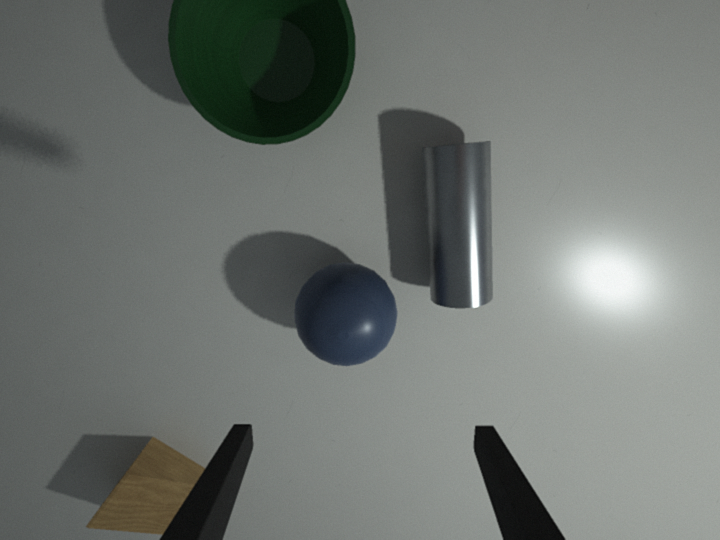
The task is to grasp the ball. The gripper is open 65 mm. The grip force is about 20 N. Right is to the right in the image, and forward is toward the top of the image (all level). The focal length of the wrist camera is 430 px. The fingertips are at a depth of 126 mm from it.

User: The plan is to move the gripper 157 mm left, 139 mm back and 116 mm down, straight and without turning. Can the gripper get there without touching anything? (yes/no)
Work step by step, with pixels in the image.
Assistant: Path of the gripper's tip: (363, 435) to (119, 501)
Height above the table: 159 mm to 43 mm
Nothing is in the way.
Answer: yes
